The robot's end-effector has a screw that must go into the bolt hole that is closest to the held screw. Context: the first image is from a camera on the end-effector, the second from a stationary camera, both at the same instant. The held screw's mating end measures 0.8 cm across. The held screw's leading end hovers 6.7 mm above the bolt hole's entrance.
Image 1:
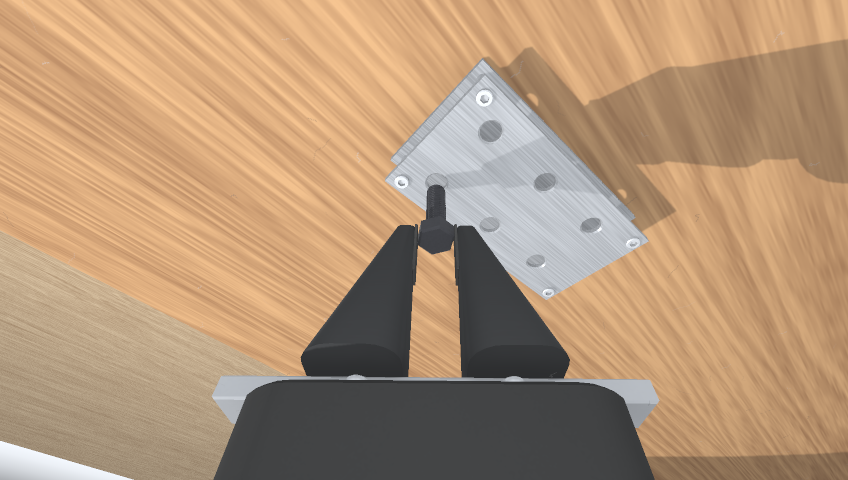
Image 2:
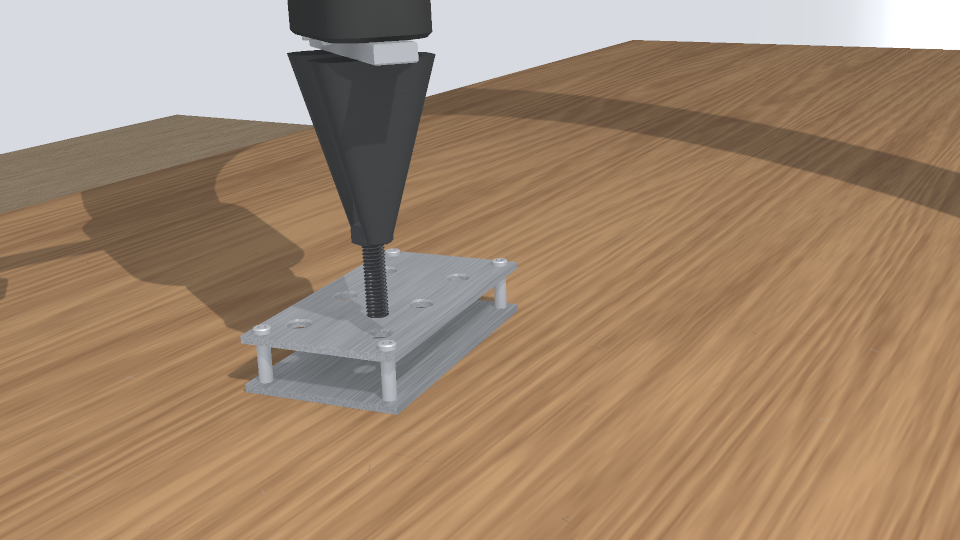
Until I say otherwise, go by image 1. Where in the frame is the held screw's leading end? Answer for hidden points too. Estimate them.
(436, 191)
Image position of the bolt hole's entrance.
(436, 183)
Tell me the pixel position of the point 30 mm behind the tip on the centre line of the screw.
(435, 237)
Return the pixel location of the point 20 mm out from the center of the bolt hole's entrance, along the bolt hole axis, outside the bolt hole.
(434, 210)
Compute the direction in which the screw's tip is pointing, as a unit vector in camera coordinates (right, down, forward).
[0.01, -0.65, 0.76]
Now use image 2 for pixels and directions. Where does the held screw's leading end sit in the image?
(377, 315)
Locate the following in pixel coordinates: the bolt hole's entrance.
(378, 333)
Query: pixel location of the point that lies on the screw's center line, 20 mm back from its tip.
(373, 259)
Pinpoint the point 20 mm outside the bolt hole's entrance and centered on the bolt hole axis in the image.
(375, 278)
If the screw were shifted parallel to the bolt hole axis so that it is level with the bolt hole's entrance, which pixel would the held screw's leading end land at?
(378, 333)
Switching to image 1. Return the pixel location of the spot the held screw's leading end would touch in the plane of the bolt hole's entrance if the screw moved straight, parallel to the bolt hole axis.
(436, 183)
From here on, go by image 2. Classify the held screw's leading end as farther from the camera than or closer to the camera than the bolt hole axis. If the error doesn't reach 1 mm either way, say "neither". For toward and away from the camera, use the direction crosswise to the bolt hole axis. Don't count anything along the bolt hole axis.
neither
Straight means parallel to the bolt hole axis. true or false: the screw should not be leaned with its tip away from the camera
false
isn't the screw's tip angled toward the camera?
yes
